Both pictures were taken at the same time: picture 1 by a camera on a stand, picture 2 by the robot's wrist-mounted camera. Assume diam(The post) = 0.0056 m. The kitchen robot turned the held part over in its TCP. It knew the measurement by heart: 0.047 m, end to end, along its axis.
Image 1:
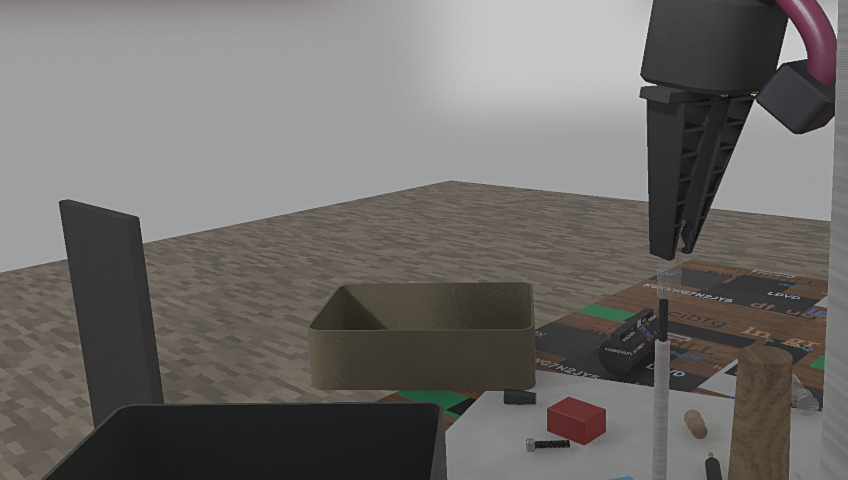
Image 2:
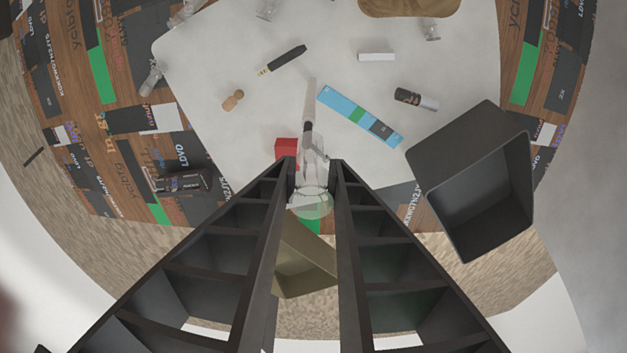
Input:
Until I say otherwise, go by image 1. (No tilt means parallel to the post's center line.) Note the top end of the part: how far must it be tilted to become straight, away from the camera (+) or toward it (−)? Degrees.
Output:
2.4°
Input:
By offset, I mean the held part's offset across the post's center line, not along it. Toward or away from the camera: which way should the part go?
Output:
Away from the camera
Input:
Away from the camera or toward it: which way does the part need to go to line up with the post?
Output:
away
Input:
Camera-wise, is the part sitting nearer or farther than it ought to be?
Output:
nearer
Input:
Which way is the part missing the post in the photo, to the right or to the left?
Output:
It's missing it to the right.
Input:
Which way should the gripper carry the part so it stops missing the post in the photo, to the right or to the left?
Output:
It should carry it to the left.
